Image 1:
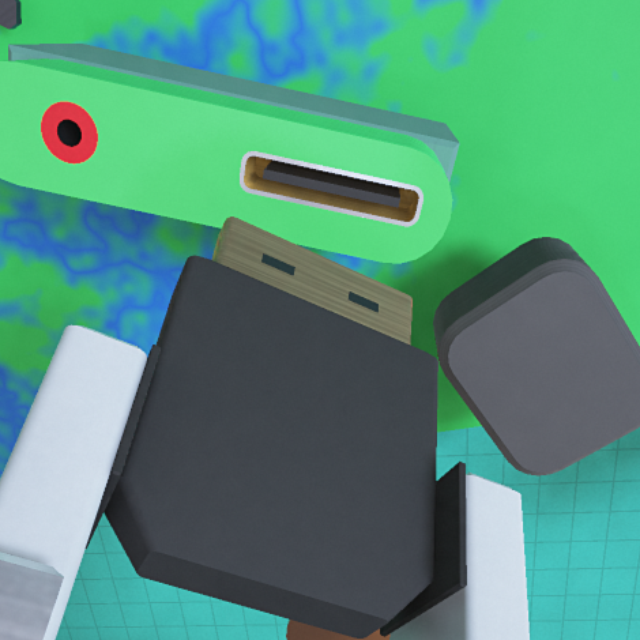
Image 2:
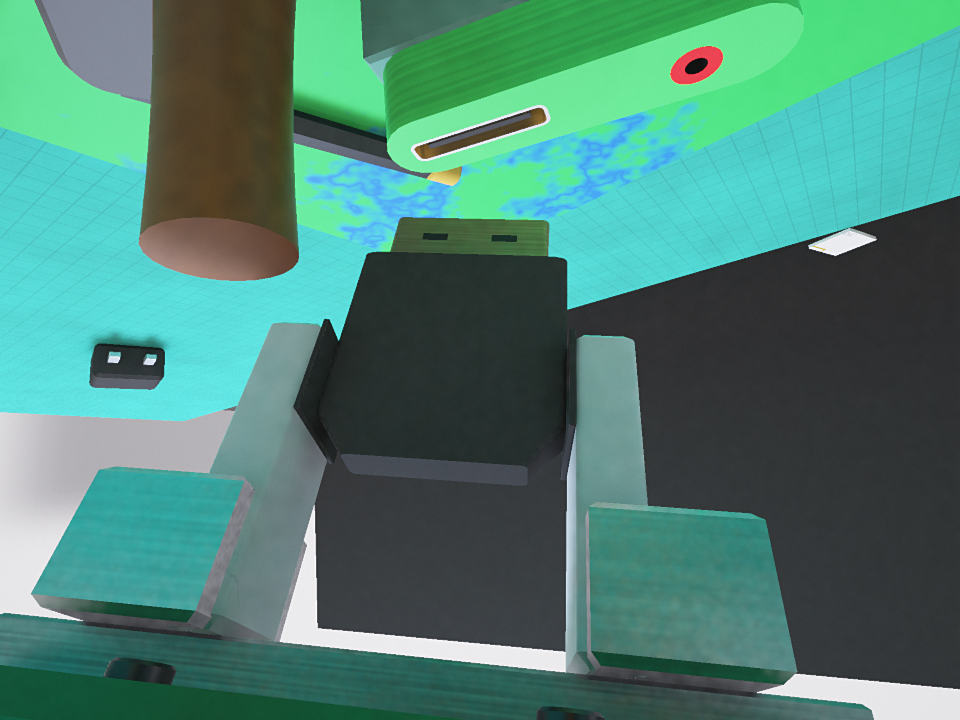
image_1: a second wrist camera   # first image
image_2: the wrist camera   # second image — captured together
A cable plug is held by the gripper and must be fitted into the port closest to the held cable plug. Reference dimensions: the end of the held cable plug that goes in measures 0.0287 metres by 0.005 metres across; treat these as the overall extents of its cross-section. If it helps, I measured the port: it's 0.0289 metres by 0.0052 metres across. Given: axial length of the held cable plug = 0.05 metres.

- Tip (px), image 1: [318, 268]
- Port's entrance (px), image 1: [331, 189]
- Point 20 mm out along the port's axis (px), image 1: [322, 214]
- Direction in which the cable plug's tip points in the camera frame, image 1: [0.10, -0.81, 0.58]
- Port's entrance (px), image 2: [478, 134]
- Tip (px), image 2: [473, 228]
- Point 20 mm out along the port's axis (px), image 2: [487, 220]
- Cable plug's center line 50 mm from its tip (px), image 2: [434, 468]
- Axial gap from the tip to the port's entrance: 24.3 mm
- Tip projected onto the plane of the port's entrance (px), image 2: [462, 117]
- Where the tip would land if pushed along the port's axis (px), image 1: [329, 230]

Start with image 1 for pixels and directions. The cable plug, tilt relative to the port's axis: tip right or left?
Right

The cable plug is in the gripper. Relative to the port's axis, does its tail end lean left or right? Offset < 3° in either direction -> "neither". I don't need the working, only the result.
neither

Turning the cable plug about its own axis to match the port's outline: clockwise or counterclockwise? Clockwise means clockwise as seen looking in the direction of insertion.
Counterclockwise

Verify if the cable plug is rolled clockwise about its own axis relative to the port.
Yes

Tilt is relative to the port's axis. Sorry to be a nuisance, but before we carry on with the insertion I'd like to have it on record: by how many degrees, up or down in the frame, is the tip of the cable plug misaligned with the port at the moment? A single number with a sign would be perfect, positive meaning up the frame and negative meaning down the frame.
+25°

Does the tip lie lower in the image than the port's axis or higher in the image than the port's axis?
Lower

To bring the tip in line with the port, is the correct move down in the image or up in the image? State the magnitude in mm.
Up, 6.6 mm

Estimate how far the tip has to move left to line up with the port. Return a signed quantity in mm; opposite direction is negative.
-0.2

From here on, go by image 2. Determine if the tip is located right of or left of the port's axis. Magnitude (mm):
Left, 2.9 mm

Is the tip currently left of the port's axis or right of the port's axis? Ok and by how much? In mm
Left, 2.9 mm

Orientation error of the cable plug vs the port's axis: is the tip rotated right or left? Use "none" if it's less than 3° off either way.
Right
